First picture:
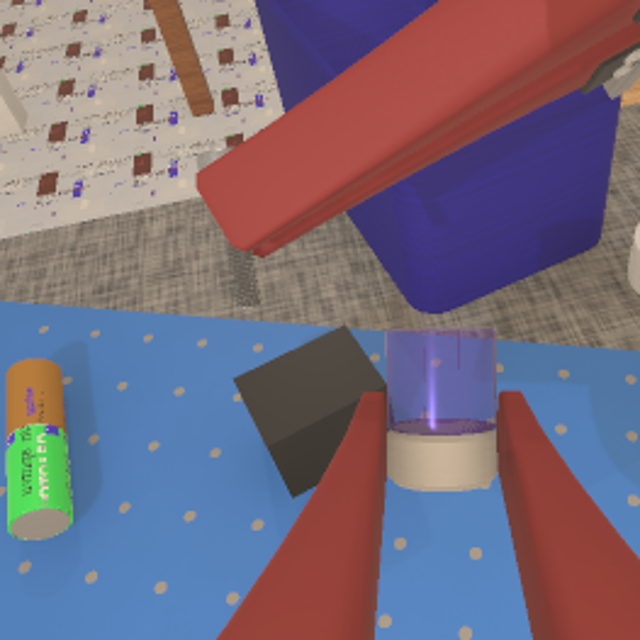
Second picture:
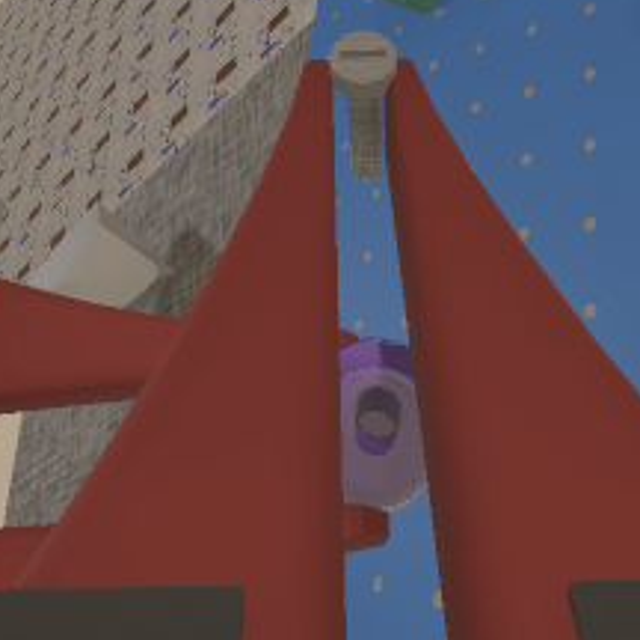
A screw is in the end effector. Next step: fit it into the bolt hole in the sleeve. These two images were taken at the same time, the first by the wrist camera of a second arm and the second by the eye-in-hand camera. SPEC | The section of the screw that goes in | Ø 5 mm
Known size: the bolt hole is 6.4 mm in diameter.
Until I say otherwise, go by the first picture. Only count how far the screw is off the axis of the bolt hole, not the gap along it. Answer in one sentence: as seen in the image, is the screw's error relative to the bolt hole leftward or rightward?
Its error is leftward.
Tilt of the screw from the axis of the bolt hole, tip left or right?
right
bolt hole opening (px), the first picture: (441, 328)
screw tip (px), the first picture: (250, 308)
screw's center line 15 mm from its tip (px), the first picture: (235, 227)
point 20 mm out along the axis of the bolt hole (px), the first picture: (440, 219)
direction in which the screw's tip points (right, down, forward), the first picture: [0.16, 0.99, 0.05]
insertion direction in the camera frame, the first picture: [0.01, 1.00, 0.01]
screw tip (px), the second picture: (366, 169)
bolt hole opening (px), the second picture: (379, 411)
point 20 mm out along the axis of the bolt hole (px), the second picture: (384, 377)
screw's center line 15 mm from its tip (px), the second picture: (365, 112)
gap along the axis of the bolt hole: 4 mm
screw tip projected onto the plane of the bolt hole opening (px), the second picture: (366, 179)
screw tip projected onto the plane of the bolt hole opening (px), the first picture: (250, 330)
